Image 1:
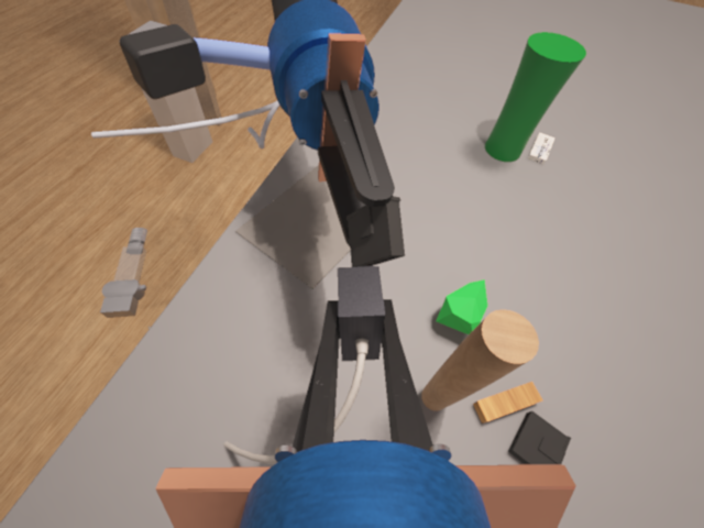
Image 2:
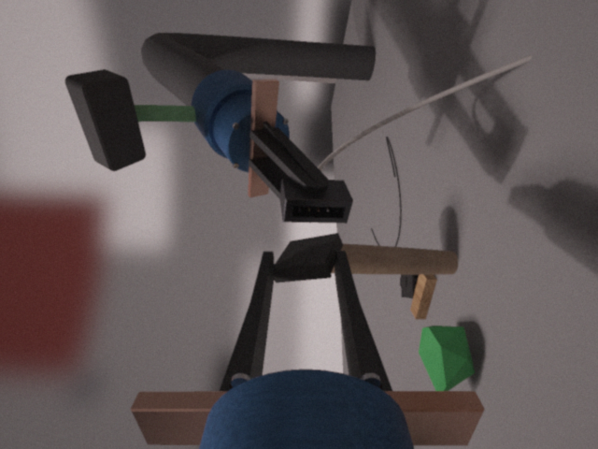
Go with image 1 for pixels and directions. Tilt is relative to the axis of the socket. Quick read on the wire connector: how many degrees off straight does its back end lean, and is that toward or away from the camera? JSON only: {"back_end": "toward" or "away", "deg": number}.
{"back_end": "toward", "deg": 29}

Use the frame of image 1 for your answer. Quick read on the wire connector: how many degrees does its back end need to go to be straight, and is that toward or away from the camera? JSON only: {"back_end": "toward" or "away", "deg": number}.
{"back_end": "away", "deg": 29}

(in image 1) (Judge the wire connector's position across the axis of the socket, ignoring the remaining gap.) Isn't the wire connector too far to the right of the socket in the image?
Yes

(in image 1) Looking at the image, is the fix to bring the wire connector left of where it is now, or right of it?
The fix is to bring it left.

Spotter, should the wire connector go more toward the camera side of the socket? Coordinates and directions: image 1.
No
